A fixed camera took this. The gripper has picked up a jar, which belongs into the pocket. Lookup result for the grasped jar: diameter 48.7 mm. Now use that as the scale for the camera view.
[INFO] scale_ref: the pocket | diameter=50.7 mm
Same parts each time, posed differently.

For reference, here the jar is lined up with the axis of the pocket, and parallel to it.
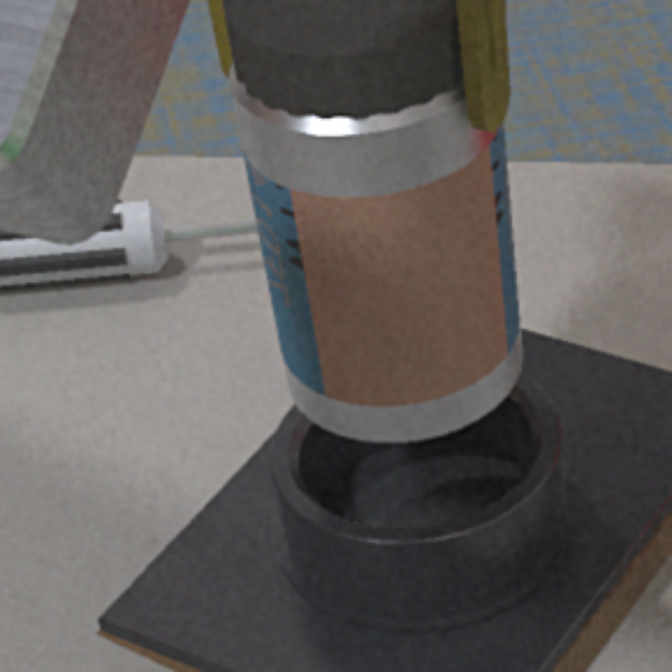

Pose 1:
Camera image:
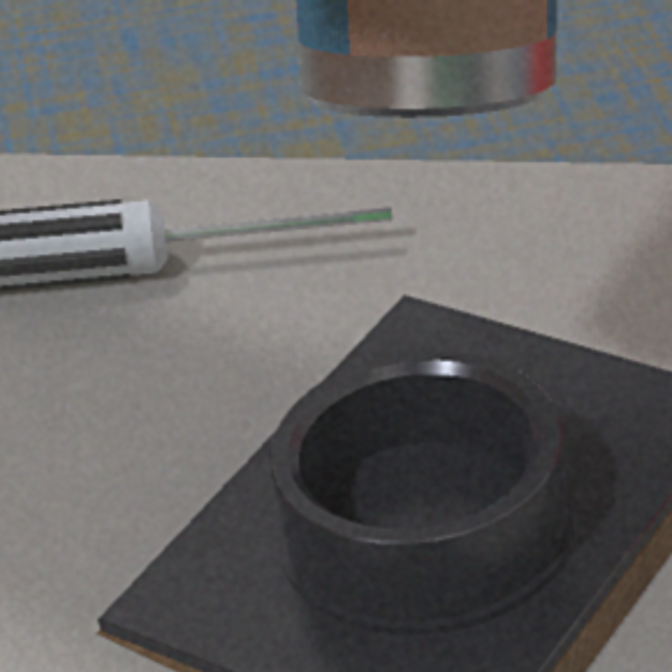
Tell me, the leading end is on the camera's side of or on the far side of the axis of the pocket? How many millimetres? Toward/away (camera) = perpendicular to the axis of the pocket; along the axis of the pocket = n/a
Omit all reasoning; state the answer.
13.7 mm to the far side
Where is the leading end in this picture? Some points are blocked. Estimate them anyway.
[428, 93]
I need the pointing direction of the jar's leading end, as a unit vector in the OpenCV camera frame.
[0.03, 0.89, 0.46]
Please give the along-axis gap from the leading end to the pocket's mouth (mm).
73.1

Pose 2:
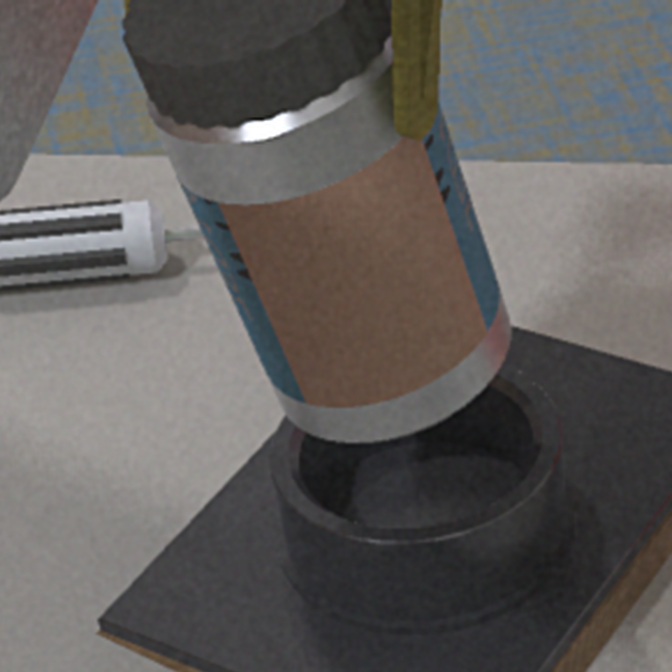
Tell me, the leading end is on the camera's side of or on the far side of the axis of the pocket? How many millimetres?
9.2 mm to the camera's side
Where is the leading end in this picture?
[395, 364]
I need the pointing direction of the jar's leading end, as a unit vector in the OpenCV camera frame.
[0.29, 0.63, 0.72]
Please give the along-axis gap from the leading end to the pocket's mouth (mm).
28.1

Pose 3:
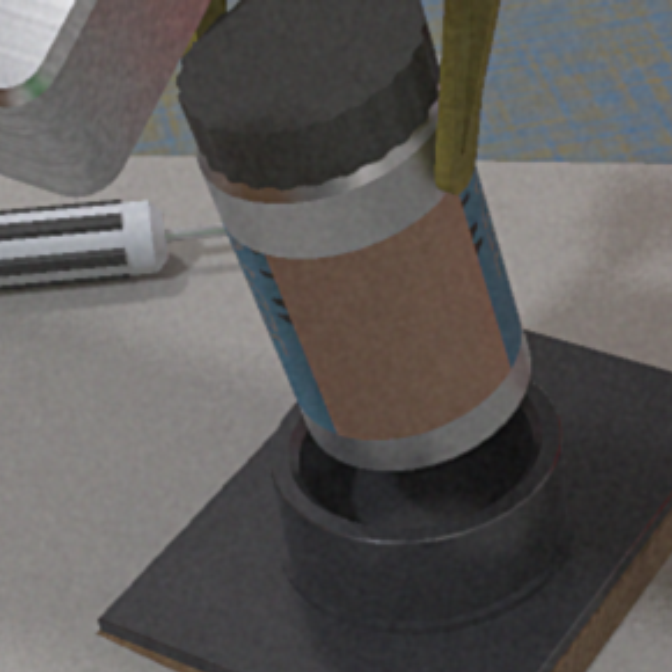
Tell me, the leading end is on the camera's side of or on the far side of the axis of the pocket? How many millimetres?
2.1 mm to the far side
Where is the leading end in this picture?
[419, 391]
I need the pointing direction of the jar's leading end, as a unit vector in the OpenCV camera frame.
[0.25, 0.59, 0.77]
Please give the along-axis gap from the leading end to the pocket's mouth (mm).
11.6

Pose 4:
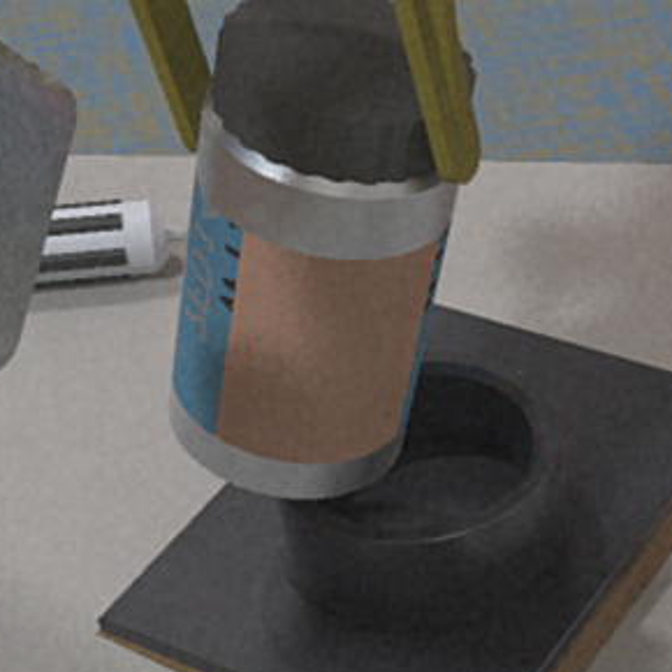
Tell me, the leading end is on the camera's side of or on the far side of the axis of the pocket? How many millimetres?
4.1 mm to the camera's side
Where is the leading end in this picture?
[284, 427]
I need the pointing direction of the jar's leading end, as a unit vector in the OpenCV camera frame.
[-0.18, 0.68, 0.71]
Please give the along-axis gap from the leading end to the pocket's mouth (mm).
12.6

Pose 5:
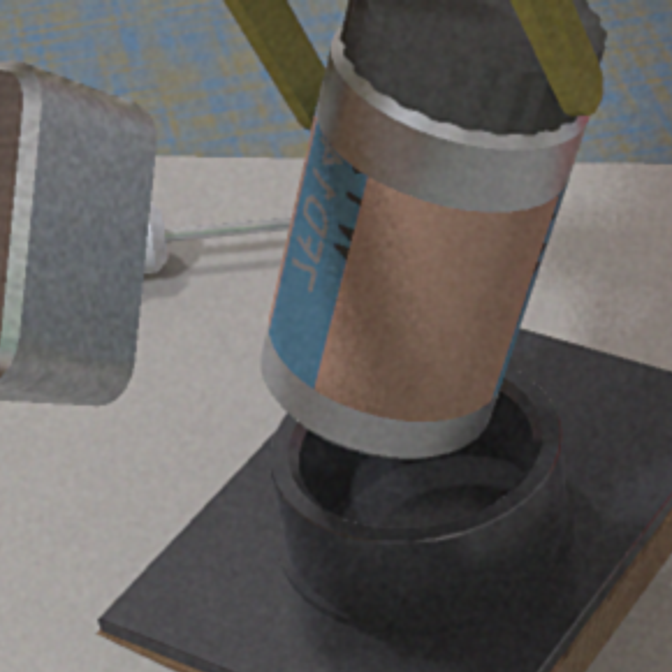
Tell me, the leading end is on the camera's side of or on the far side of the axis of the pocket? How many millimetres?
2.5 mm to the camera's side
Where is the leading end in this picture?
[374, 389]
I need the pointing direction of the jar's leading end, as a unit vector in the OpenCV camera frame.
[-0.23, 0.69, 0.69]
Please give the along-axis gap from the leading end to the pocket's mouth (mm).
17.3

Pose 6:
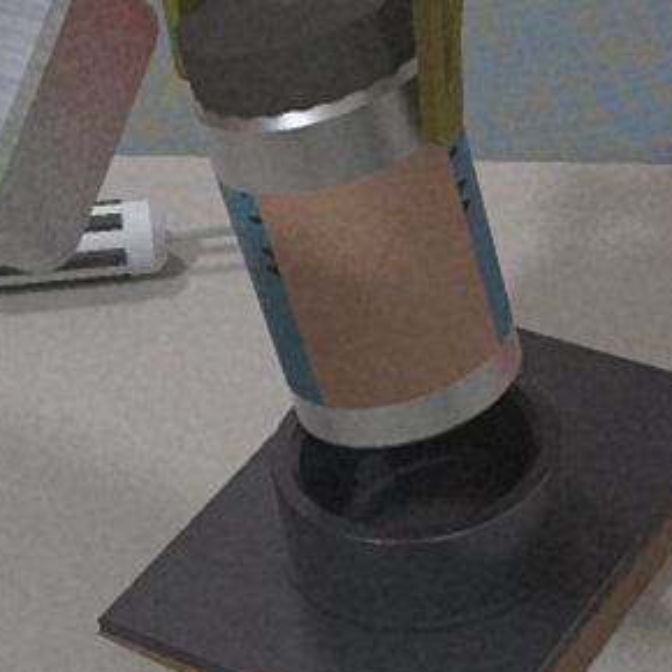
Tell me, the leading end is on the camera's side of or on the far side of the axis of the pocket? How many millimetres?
3.9 mm to the far side
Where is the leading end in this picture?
[410, 386]
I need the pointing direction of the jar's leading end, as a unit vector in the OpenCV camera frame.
[0.25, 0.74, 0.62]
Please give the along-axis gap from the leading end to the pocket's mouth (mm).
11.6

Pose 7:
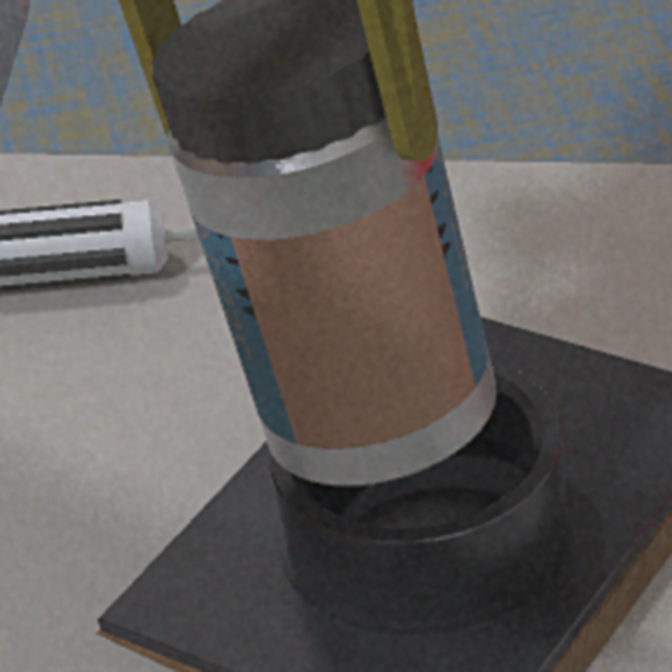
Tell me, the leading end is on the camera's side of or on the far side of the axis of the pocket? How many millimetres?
4.7 mm to the camera's side
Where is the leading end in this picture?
[382, 418]
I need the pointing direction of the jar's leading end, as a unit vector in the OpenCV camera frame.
[0.22, 0.71, 0.67]
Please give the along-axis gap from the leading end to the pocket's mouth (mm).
11.3
